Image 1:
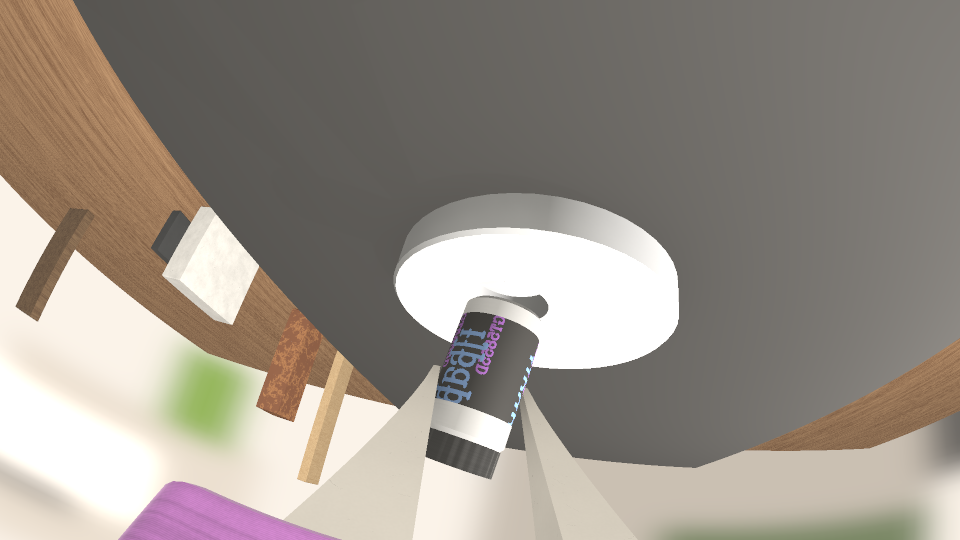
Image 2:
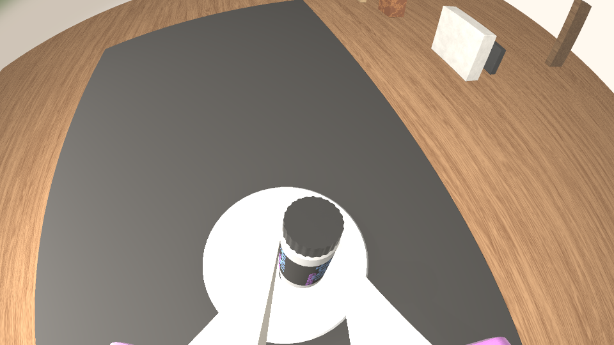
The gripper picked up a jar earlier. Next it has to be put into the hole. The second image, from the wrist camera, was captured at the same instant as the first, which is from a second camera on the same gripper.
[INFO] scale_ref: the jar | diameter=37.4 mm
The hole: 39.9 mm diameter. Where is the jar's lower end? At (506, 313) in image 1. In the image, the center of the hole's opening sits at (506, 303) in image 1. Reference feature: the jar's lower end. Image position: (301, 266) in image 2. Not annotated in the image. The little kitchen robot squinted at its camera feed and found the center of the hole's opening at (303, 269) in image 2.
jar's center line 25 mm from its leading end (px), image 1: (488, 362)
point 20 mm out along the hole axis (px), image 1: (498, 342)
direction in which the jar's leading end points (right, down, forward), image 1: [0.33, -0.84, 0.43]
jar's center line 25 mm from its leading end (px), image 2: (305, 254)
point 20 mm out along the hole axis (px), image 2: (302, 263)
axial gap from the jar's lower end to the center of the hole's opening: 4.5 mm
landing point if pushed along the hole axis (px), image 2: (301, 268)
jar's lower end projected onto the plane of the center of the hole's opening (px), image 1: (507, 304)
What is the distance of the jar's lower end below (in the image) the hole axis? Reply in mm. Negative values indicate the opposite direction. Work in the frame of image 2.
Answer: -1.1
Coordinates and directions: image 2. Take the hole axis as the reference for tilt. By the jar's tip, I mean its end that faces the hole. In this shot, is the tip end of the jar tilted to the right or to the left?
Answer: It's tilted to the left.
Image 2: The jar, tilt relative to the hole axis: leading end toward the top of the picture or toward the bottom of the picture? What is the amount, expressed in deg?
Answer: 6 deg down
